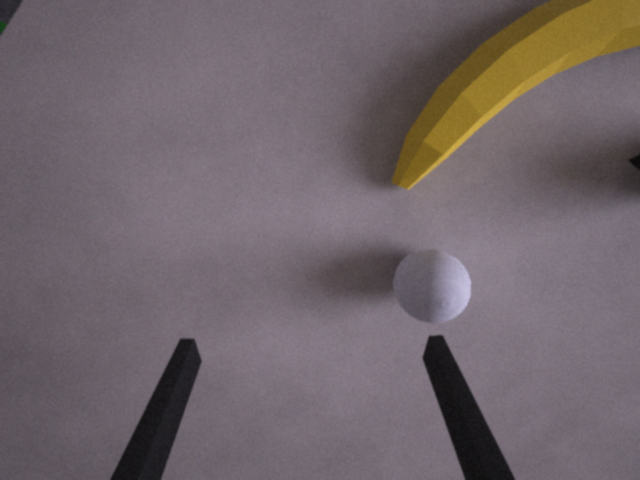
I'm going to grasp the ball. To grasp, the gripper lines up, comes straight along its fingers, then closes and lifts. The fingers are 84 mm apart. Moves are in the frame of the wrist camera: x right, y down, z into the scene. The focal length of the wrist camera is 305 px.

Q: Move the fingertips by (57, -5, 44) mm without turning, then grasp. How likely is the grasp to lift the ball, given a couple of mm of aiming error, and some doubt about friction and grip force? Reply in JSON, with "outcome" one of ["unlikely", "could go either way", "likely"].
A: {"outcome": "could go either way"}
